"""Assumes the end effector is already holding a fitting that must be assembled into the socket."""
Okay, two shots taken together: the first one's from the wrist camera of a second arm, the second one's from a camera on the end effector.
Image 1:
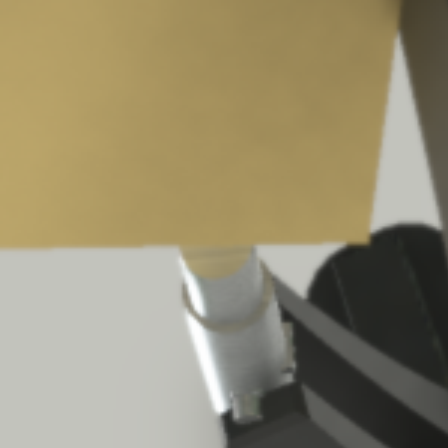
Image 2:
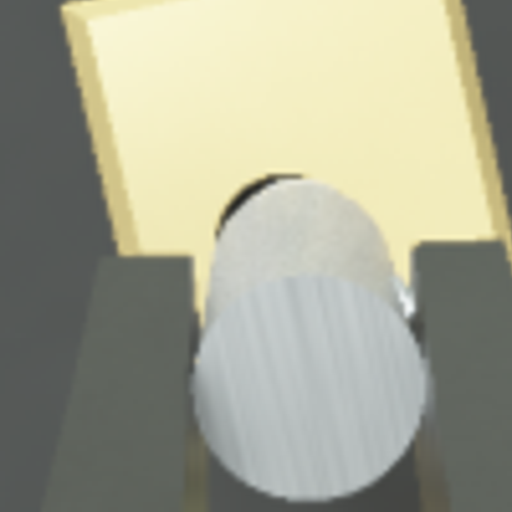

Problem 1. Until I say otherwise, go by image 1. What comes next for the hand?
Swing the fitting's tail end 8° left and 6° towards the camera, pivoting on its leading end. Move the fitting 0.7 mm towards the camera. Then guide it straight in.
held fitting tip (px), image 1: (215, 244)
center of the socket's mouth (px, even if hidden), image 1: (219, 108)
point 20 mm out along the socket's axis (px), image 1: (217, 217)
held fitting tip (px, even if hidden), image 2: (300, 244)
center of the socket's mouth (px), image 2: (284, 242)
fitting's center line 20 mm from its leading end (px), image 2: (303, 299)
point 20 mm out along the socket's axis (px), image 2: (302, 244)
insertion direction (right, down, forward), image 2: [-0.11, -0.09, 0.99]
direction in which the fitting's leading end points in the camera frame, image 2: [-0.04, -0.25, 0.97]
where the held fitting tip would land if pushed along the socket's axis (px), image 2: (275, 242)
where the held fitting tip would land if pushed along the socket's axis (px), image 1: (218, 104)
